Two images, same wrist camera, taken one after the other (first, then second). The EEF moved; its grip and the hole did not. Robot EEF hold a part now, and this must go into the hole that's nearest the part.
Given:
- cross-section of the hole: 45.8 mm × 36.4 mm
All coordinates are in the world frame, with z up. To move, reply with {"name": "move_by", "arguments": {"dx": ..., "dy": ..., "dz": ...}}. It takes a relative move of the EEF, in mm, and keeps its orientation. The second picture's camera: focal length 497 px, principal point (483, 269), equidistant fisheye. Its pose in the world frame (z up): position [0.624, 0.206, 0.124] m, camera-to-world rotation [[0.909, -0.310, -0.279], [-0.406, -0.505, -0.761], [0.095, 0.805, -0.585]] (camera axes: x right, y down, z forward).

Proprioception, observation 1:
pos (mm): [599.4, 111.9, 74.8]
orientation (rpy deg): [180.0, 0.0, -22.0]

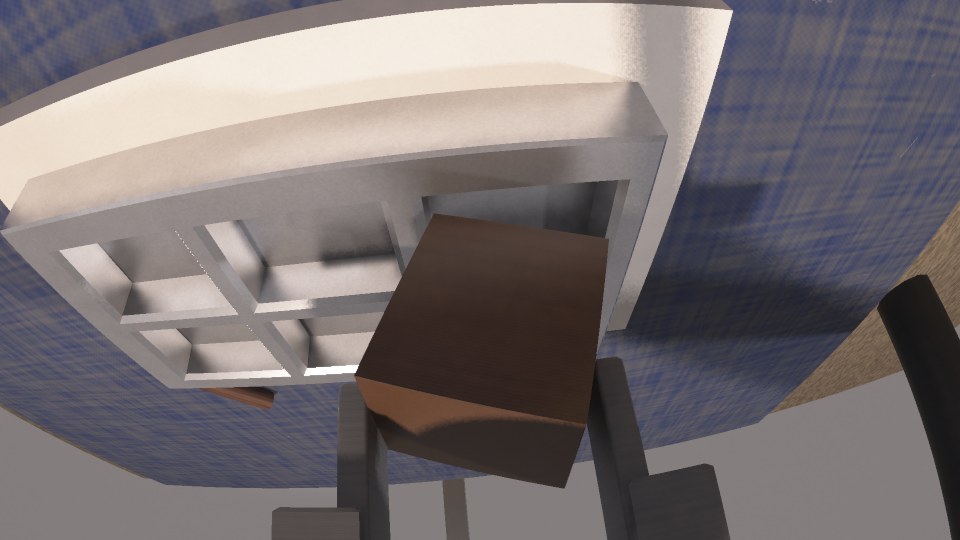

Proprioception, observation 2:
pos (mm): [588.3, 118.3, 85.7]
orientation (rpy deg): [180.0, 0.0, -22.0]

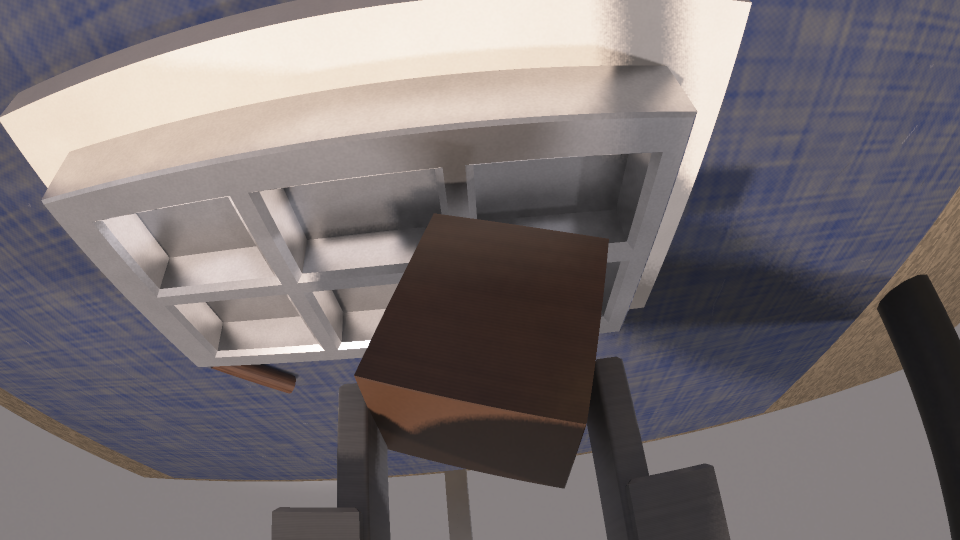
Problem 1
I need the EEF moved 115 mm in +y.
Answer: {"name": "move_by", "arguments": {"dx": 0.0, "dy": 115.0, "dz": 0.0}}

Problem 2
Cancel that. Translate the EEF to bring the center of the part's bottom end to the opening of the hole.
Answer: {"name": "move_by", "arguments": {"dx": 12.5, "dy": -8.7, "dz": -20.7}}

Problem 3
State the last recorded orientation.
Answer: [180.0, 0.0, -22.0]

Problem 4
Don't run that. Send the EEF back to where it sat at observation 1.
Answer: {"name": "move_by", "arguments": {"dx": 11.1, "dy": -6.4, "dz": -10.9}}
